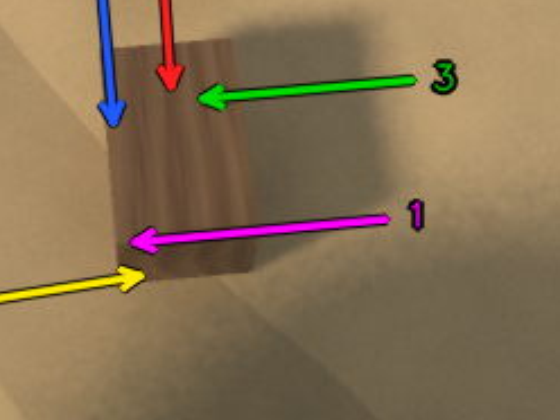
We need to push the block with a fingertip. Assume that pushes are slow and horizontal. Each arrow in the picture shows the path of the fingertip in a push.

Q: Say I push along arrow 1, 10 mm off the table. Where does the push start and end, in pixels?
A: From (385, 219) to (135, 242)

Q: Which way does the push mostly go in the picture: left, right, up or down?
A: left

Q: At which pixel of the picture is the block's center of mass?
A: (175, 160)

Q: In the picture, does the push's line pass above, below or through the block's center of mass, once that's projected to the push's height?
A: Below it

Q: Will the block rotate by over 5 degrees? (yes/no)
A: yes
